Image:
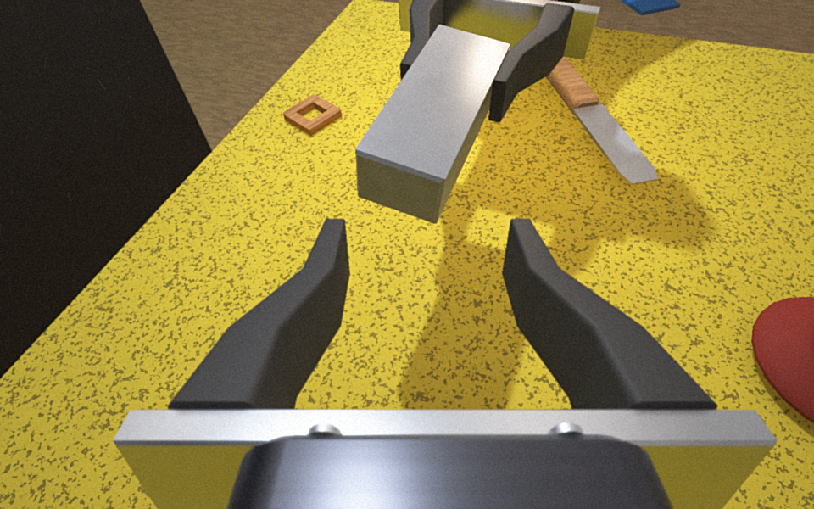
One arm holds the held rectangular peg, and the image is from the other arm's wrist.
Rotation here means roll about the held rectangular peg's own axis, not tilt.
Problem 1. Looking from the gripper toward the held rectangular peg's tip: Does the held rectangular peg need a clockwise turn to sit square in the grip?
Yes
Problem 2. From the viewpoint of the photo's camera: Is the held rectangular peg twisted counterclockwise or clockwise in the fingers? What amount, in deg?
6.9 deg clockwise
